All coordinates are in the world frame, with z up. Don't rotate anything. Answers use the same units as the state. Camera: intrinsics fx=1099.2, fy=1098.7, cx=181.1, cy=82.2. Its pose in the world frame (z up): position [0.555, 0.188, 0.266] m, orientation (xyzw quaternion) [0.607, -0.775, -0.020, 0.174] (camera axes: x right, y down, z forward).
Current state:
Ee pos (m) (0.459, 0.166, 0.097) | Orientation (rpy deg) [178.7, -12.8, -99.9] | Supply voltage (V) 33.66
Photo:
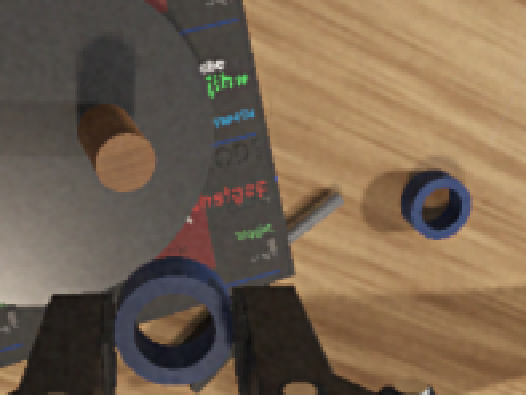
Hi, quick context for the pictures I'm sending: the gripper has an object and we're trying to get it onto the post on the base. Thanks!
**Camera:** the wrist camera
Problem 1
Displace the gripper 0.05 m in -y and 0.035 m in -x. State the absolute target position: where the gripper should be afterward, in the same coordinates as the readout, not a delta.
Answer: (0.424, 0.116, 0.097)

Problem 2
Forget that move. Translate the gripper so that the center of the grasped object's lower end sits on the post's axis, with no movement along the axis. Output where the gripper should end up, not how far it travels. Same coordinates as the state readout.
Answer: (0.468, 0.162, 0.097)

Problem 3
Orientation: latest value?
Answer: [178.7, -12.8, -99.9]
